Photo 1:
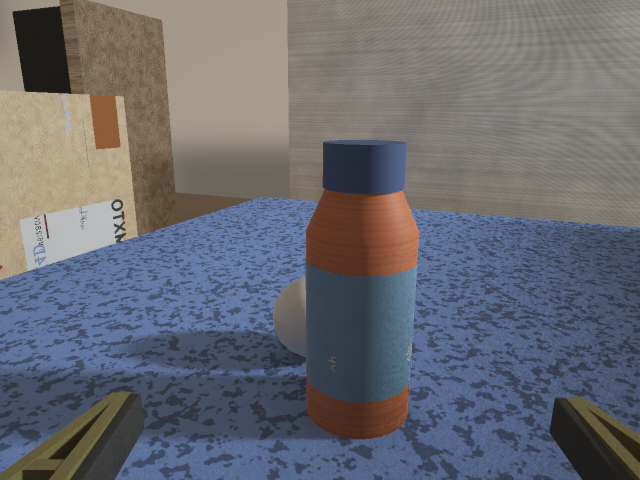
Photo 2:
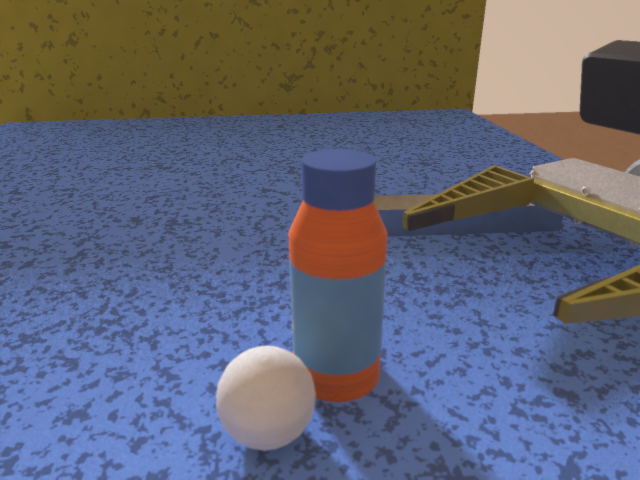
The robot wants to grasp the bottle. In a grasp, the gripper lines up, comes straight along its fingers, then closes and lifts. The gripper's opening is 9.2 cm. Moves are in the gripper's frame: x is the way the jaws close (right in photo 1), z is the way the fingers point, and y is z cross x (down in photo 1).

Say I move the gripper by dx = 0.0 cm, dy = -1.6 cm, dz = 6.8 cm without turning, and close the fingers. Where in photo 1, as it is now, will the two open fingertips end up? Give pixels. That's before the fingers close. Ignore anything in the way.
[211, 255] and [467, 257]

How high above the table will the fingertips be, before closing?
6.1 cm

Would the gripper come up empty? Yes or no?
No

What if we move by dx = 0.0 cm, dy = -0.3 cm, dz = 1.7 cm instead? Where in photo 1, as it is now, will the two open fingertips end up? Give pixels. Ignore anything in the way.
[166, 359] and [521, 363]

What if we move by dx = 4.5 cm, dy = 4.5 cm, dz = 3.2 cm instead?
[336, 471] and [627, 475]

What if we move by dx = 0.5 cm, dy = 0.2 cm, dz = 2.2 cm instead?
[193, 367] and [530, 370]

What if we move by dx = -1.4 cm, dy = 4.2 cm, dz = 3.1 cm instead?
[149, 464] and [441, 467]

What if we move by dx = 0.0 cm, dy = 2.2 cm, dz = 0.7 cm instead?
[161, 469] and [526, 474]

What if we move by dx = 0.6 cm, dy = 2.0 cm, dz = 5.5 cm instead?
[224, 363] and [485, 365]
